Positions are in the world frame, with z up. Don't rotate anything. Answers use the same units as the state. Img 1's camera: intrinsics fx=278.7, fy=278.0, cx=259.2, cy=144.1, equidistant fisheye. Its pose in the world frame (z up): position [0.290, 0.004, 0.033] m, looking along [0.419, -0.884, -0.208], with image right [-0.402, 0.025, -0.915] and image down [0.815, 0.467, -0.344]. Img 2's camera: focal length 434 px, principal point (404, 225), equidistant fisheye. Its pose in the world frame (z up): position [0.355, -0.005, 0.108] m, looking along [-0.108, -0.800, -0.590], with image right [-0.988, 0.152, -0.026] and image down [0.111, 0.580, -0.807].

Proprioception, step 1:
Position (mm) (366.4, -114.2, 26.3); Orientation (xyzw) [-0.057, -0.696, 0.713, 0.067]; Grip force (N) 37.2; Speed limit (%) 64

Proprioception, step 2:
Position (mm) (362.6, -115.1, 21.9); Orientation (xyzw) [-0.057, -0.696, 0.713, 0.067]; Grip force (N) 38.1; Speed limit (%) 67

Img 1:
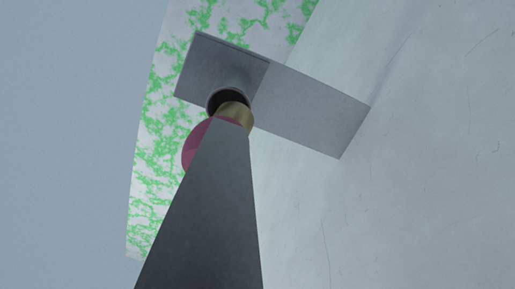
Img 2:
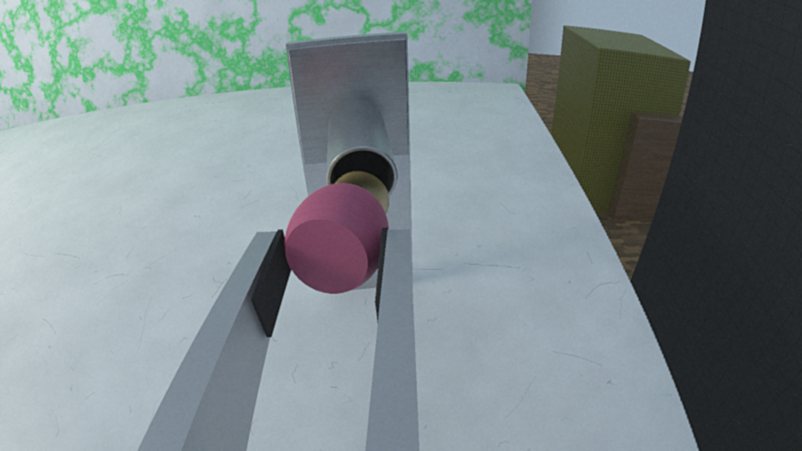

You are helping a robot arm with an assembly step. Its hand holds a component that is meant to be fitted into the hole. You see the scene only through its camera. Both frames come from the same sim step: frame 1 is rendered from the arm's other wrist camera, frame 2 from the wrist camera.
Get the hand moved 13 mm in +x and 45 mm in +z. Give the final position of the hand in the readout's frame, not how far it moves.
(375.6, -115.1, 66.9)
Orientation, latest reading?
[-0.057, -0.696, 0.713, 0.067]
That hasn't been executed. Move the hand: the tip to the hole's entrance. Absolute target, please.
(361.1, -120.0, 27.9)
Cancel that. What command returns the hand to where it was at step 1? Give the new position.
(366.4, -114.2, 26.3)
